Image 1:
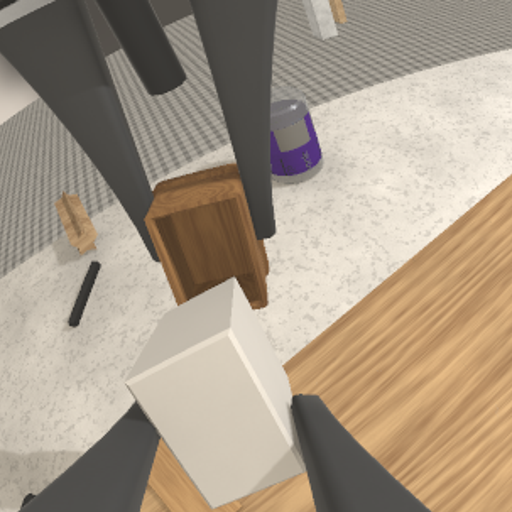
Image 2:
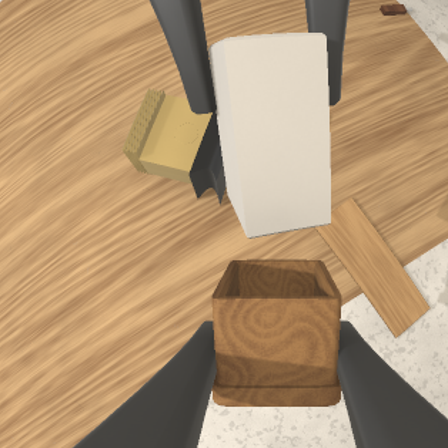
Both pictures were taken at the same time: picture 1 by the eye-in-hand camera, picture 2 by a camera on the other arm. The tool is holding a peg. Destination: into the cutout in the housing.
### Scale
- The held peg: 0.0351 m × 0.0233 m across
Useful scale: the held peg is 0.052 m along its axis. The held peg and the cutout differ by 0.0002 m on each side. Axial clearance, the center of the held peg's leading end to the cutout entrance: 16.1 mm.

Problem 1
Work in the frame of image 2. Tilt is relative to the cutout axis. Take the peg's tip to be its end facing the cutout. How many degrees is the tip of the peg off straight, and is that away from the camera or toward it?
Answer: 19°, away from the camera
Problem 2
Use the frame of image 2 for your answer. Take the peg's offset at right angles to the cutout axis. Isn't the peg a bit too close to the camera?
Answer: No
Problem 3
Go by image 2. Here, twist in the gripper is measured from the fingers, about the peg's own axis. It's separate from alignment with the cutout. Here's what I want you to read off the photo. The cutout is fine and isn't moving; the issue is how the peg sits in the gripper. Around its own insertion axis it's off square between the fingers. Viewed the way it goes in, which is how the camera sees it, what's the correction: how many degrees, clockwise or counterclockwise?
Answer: 29 degrees clockwise
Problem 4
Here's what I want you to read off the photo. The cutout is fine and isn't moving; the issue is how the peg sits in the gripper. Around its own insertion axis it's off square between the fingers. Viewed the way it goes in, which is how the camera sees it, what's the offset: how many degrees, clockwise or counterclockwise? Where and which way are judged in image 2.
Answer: 29 degrees counterclockwise
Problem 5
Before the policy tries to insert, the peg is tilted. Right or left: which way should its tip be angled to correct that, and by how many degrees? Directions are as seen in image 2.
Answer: Left, 4 degrees
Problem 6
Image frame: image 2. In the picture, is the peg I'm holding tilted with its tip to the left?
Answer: No
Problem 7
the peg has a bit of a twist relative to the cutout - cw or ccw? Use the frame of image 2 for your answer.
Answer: ccw
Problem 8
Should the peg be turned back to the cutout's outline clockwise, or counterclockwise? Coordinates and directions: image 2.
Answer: clockwise
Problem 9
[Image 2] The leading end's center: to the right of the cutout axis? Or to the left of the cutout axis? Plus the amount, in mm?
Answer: 0.8 mm left
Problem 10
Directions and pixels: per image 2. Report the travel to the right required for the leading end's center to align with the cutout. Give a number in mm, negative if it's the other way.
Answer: 0.8
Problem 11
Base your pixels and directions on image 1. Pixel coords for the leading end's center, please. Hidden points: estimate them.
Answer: (227, 344)
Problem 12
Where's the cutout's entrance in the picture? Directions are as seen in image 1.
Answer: (209, 262)
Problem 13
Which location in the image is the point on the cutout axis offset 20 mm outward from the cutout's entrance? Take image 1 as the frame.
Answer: (205, 297)
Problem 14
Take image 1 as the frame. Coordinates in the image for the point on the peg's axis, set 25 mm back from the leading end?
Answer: (224, 377)
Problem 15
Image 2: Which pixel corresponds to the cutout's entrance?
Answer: (276, 275)
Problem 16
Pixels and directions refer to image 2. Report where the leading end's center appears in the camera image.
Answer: (274, 209)
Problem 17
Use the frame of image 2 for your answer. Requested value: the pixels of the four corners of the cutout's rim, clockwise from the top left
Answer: (238, 261), (315, 261), (330, 295), (223, 295)
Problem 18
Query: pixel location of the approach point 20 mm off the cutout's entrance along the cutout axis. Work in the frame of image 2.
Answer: (276, 199)
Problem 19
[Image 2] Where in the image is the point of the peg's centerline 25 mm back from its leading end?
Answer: (267, 129)
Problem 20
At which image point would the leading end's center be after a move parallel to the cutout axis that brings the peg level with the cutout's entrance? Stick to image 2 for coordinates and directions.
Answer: (274, 259)
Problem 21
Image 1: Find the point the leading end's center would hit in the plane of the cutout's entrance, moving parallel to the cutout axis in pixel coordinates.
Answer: (228, 314)
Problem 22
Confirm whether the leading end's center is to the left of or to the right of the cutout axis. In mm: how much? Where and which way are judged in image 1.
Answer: 7.2 mm right
